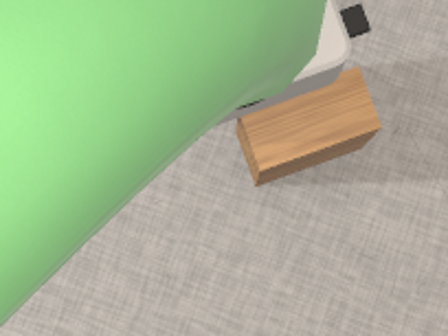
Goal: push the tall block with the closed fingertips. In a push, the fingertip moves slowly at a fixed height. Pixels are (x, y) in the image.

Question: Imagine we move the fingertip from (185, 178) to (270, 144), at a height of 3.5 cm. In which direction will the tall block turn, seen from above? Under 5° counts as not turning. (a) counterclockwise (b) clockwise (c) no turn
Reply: c
